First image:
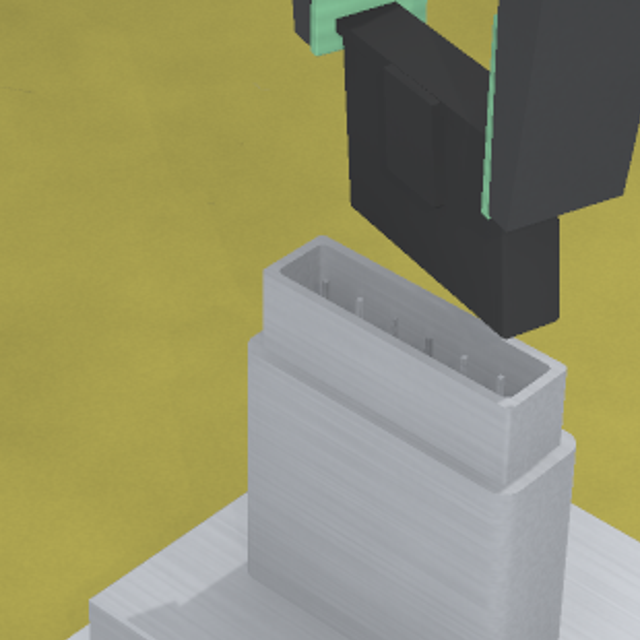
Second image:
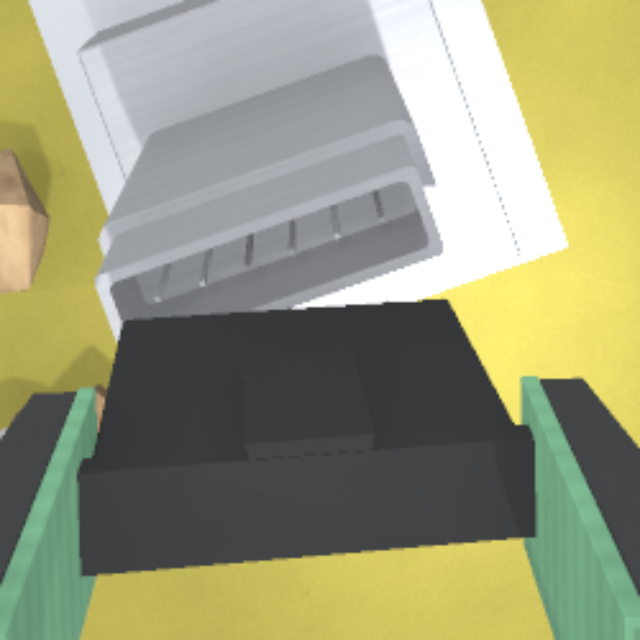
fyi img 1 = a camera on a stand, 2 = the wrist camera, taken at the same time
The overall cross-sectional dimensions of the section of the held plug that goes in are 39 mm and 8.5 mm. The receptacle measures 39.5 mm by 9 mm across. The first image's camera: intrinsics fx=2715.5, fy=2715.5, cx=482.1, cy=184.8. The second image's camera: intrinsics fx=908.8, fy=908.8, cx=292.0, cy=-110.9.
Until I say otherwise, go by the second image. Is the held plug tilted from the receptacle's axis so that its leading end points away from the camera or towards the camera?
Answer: away

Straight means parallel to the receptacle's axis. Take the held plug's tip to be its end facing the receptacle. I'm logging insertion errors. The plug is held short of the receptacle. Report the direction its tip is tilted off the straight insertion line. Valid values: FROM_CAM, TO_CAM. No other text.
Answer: FROM_CAM

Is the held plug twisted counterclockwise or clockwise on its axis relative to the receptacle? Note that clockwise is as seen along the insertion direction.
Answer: clockwise

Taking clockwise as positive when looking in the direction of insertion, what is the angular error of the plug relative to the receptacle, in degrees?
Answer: 18.2°

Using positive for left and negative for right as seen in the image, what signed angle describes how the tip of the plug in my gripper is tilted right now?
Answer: 4.4°

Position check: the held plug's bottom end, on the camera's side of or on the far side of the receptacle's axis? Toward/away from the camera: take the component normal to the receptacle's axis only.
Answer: far side

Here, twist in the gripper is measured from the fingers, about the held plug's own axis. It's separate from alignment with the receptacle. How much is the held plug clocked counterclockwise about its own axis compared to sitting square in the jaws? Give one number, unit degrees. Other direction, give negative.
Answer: 0.1
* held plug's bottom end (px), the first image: (451, 261)
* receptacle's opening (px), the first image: (412, 318)
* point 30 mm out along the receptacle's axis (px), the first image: (420, 122)
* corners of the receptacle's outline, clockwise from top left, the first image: (276, 271), (322, 242), (553, 367), (508, 400)
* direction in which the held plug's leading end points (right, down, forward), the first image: [0.01, 0.86, 0.51]
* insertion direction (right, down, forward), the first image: [-0.05, 0.83, 0.56]
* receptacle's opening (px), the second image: (269, 265)
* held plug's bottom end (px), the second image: (288, 343)
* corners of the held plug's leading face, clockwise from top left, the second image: (121, 318), (449, 297), (451, 367), (124, 390)
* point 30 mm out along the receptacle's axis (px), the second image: (260, 415)
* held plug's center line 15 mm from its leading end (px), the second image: (299, 418)
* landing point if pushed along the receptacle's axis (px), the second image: (289, 320)
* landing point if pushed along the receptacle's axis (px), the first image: (449, 294)

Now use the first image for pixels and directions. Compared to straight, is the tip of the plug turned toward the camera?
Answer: Yes

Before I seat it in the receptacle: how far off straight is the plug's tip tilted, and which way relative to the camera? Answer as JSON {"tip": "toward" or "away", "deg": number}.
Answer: {"tip": "toward", "deg": 3.0}
